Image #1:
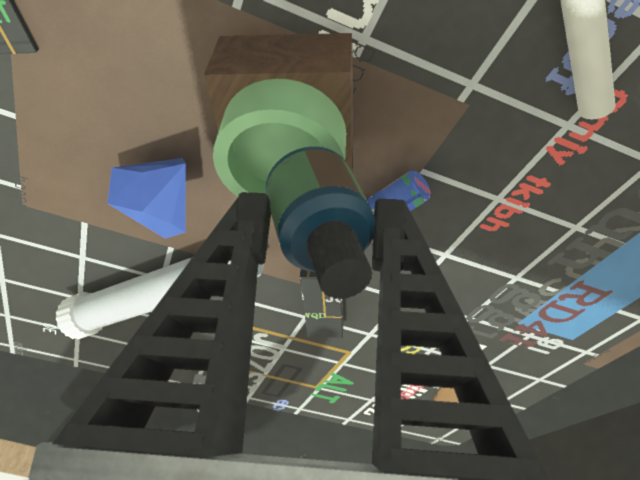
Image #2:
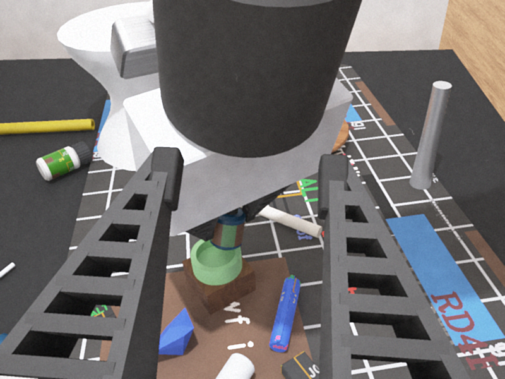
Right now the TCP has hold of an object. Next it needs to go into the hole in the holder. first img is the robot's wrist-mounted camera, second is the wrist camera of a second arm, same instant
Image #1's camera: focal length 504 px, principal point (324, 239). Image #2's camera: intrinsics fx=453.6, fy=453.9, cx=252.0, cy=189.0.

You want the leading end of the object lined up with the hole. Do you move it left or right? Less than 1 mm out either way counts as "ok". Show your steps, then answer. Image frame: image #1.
Leading end at (307, 181), hole at (279, 165)
Gap along the axis ≈ 4.5 mm
Pushed straight in, it lands at (308, 169)
Its miss has a component of 29.7 px right
Scale that way ≈ 4.01 px/mm
Offset = 29.7 / 4.01 = 7.4 mm
So: left

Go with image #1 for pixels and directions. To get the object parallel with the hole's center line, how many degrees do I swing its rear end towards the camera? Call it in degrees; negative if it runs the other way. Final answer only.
-12

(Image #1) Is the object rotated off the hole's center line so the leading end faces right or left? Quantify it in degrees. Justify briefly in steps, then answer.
Leading end at (307, 181)
30 mm back along its center line: (338, 260)
If it were straight, that would be at (295, 279)
The difference has a component of 38.9 px right
At about 4.92 px/mm, that's 38.9 / 4.92 = 7.9 mm
Its rear end leans asin(7.9 / 30) = 15° that way, so its leading end points left
So: 15° left
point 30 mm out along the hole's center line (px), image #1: (262, 258)
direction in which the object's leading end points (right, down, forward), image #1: [-0.24, -0.62, 0.75]
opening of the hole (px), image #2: (215, 252)
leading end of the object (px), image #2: (225, 243)
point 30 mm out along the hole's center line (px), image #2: (210, 218)
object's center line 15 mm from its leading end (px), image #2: (228, 223)
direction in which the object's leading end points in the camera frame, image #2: [-0.13, 0.92, 0.38]
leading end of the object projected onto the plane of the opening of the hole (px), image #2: (226, 248)

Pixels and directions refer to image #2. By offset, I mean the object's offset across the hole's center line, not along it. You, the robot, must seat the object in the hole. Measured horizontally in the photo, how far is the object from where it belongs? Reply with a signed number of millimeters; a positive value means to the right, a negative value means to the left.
+7.1 mm

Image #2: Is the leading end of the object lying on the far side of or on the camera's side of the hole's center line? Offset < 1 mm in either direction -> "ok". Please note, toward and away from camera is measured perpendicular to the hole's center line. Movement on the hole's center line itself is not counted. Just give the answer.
far side

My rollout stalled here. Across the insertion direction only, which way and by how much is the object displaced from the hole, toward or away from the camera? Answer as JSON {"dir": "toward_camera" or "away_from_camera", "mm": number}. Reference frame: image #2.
{"dir": "away_from_camera", "mm": 2.1}
